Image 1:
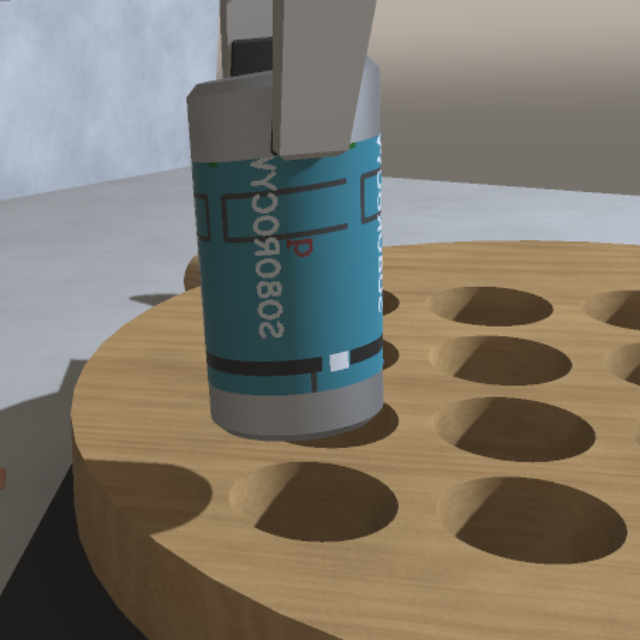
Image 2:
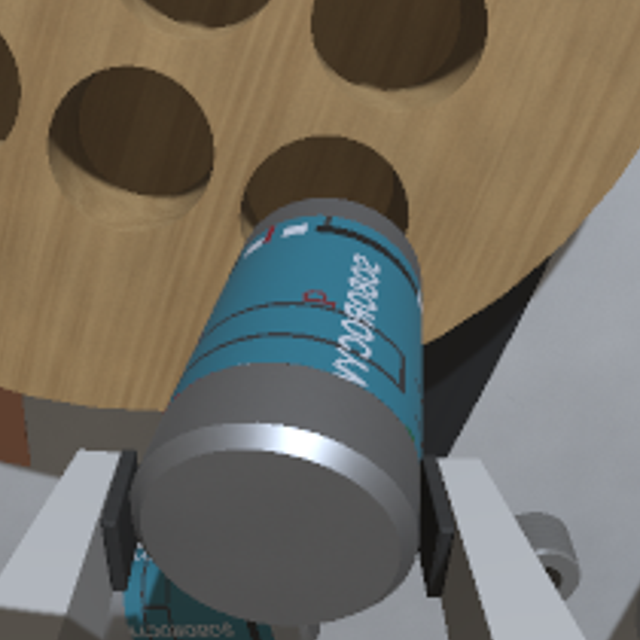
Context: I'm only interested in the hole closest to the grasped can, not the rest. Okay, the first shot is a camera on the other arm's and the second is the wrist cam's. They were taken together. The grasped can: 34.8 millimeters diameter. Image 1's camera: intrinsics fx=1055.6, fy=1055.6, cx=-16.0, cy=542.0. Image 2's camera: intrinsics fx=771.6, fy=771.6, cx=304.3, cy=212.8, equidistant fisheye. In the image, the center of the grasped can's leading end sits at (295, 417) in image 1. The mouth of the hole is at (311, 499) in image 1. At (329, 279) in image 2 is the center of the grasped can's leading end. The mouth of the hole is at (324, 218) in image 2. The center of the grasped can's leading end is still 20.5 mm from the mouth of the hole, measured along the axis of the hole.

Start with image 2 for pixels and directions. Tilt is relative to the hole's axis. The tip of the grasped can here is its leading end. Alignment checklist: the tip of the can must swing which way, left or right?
left
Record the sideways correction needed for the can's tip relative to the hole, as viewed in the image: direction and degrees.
Left, 9°
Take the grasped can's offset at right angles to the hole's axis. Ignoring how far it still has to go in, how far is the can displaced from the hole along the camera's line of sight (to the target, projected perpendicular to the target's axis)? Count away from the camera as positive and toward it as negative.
+5 mm
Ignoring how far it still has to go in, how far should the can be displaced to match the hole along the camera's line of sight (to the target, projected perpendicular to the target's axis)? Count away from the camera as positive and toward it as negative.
-5 mm
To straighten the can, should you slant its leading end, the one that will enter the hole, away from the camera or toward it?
away
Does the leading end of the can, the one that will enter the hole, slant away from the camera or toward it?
toward
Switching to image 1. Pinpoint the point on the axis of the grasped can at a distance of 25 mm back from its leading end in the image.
(290, 299)
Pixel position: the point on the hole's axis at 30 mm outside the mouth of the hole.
(323, 373)
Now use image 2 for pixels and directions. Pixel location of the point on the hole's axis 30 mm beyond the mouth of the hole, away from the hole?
(332, 274)
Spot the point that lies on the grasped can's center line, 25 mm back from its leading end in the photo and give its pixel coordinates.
(313, 351)
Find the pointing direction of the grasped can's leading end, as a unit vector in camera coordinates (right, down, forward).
[0.13, -0.39, 0.91]
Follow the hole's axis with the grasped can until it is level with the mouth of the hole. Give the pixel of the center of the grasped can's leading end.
(325, 240)
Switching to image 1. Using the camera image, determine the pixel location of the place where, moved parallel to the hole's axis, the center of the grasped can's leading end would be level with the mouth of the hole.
(288, 501)
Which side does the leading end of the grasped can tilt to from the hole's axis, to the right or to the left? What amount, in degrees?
right, 7°
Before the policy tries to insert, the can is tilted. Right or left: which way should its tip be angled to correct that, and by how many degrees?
Left, 7 degrees
